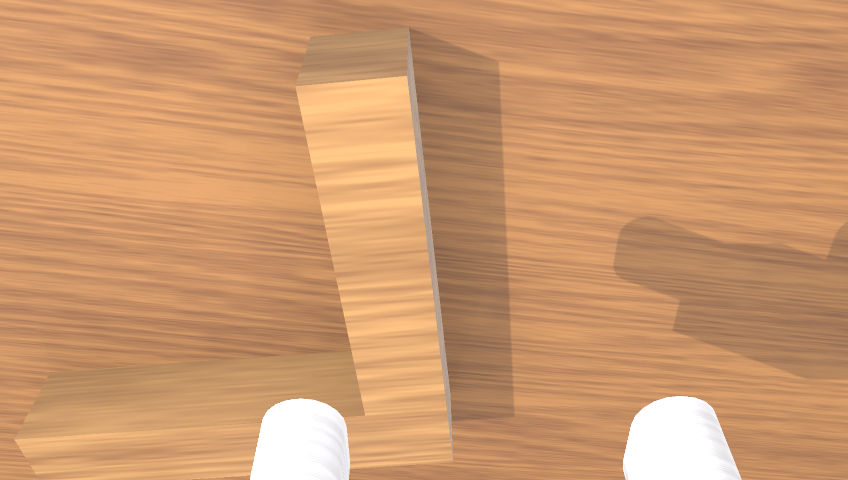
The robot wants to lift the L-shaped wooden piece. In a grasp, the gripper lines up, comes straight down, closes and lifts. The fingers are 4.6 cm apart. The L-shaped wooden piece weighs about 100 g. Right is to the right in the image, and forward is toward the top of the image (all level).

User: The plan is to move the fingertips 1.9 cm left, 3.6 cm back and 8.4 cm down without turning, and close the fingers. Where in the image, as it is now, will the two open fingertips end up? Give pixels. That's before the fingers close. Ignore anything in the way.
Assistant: (311, 285) and (475, 284)

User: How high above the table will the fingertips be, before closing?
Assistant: 1.7 cm

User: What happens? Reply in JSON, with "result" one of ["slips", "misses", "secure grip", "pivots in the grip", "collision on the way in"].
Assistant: {"result": "secure grip"}

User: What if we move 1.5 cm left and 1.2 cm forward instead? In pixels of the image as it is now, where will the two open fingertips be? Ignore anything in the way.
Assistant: (245, 391) and (539, 389)

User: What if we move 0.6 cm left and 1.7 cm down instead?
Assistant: (325, 369) and (576, 367)
